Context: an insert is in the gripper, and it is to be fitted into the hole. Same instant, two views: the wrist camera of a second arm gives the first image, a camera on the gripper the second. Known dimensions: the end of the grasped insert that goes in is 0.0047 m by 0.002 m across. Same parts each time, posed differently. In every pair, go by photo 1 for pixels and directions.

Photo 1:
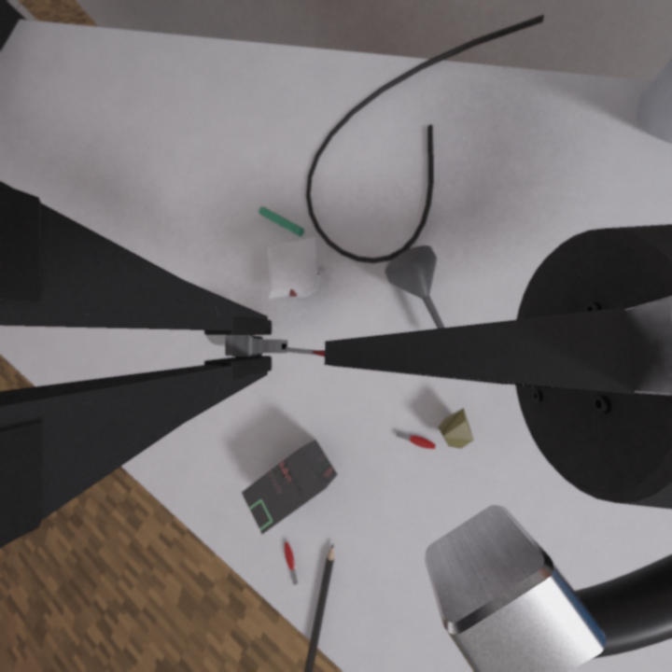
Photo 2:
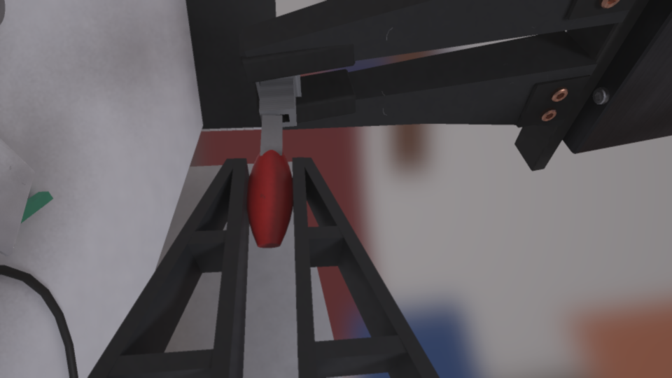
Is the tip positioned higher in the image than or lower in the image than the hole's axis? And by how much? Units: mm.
lower, 1.4 mm
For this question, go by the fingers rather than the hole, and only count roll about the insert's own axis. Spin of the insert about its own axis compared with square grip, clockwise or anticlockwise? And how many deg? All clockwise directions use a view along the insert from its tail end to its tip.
0 deg
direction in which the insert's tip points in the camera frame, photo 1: [-0.98, -0.08, 0.20]
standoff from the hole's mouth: 1.2 mm

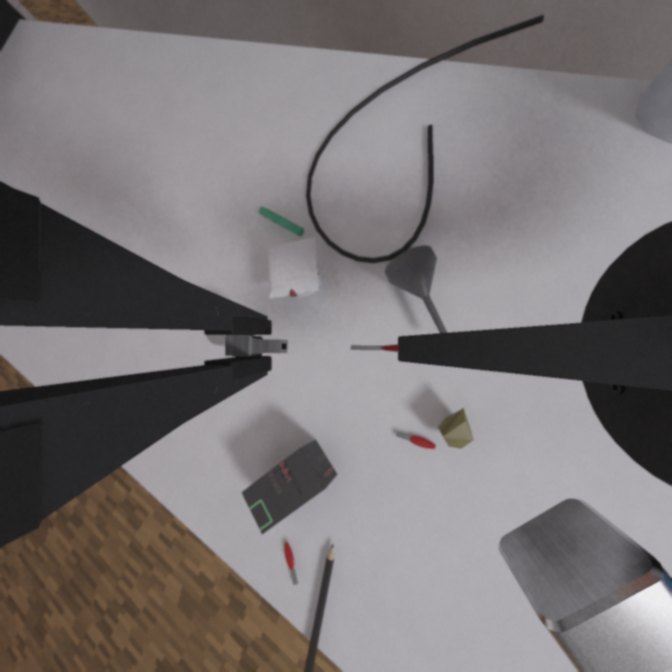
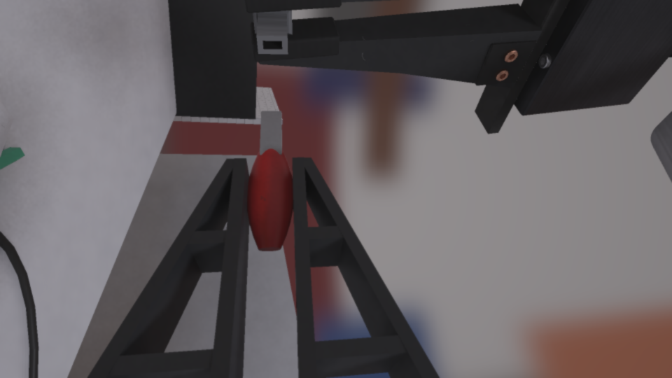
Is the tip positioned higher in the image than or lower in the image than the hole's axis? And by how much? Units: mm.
0.0 mm
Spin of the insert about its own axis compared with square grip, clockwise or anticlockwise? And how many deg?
0 deg
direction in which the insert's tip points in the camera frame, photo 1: [-0.98, -0.01, 0.20]
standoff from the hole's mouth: 28.1 mm

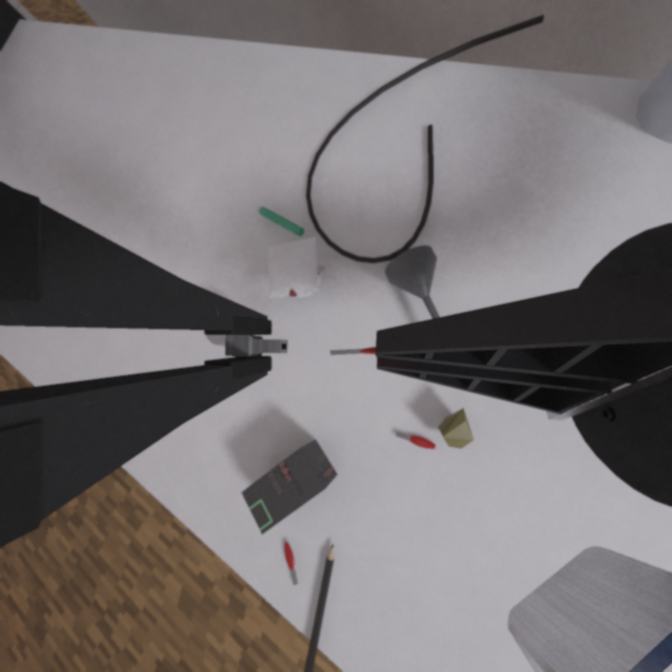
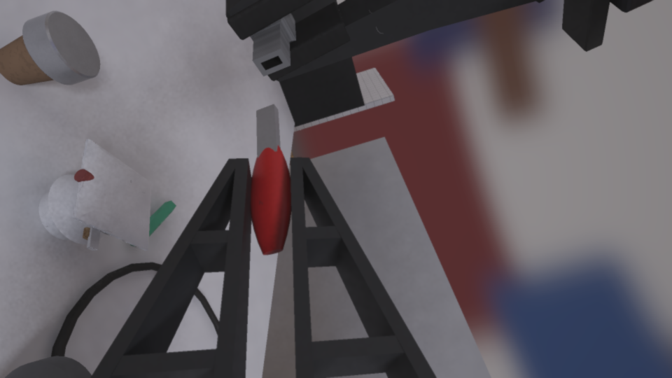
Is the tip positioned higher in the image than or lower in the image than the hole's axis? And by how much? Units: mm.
lower, 2.2 mm
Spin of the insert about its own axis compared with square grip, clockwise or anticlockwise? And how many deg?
anticlockwise, 25 deg
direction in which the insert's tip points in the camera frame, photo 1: [-0.98, 0.06, 0.20]
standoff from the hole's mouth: 20.1 mm

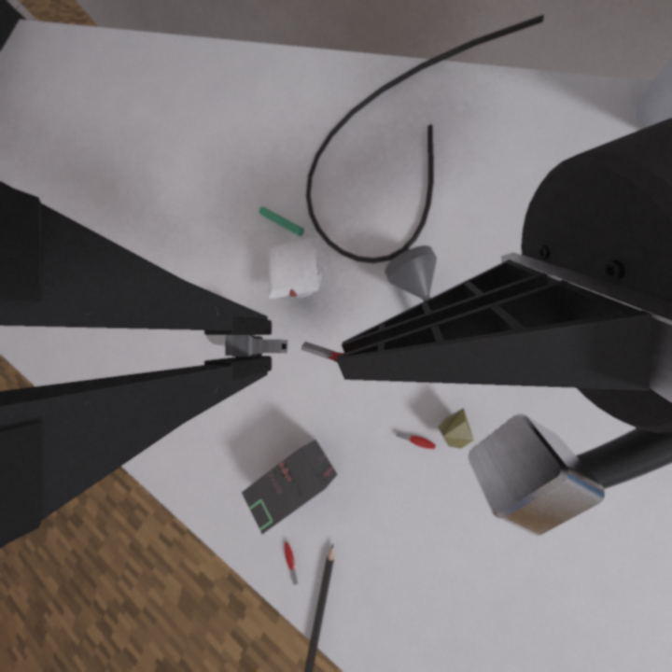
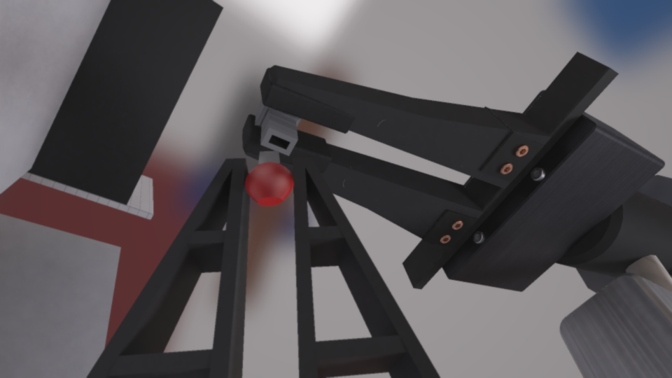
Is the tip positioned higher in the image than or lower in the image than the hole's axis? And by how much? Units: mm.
higher, 0.6 mm
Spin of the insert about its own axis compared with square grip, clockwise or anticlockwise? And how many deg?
anticlockwise, 1 deg
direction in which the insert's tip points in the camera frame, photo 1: [-0.95, -0.31, 0.08]
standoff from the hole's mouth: 7.3 mm

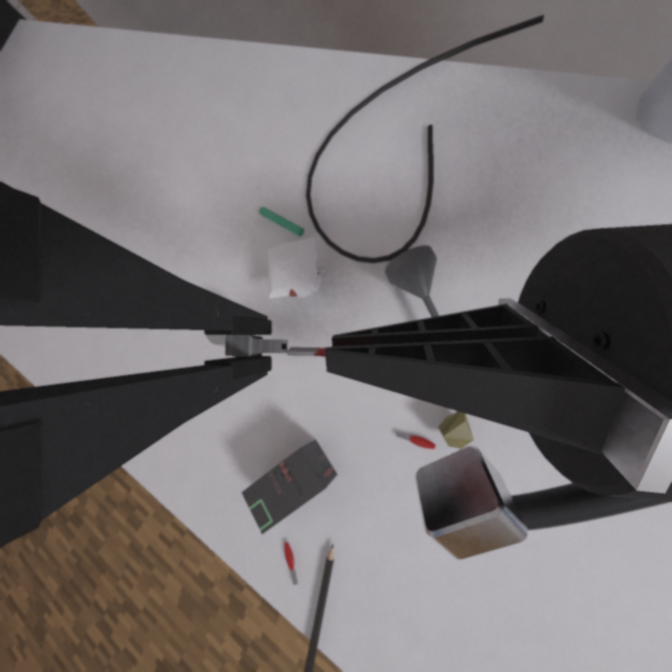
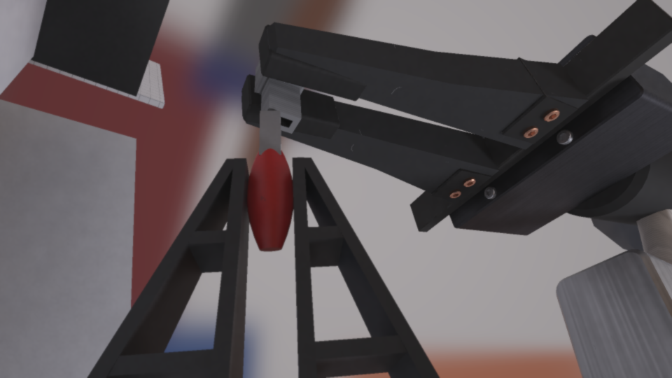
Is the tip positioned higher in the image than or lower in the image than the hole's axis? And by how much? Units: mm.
lower, 1.9 mm
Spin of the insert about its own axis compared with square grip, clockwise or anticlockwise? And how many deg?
0 deg
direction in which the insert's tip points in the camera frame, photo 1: [-0.98, -0.01, 0.21]
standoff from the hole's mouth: 0.9 mm

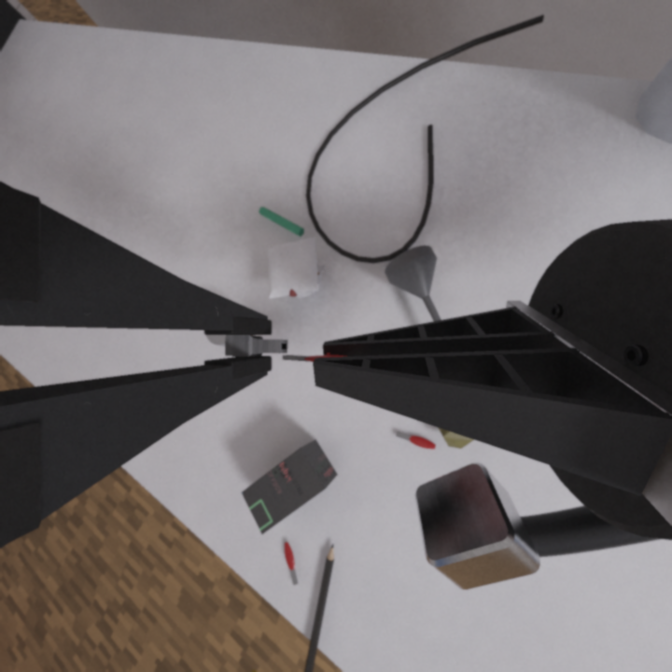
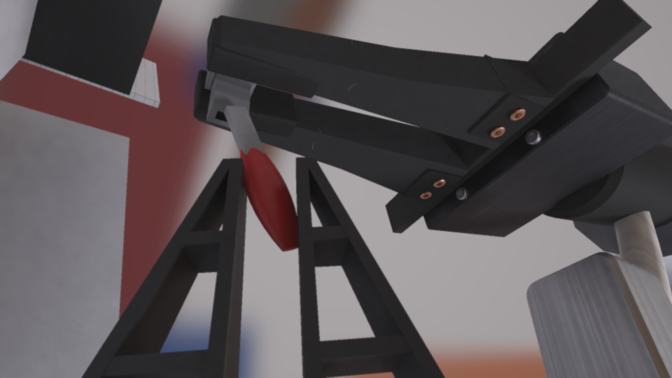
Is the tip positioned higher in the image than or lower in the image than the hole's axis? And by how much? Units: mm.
lower, 4.4 mm
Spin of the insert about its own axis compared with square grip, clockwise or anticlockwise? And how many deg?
clockwise, 26 deg
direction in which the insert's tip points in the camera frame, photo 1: [-0.84, 0.00, 0.54]
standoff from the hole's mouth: 1.2 mm
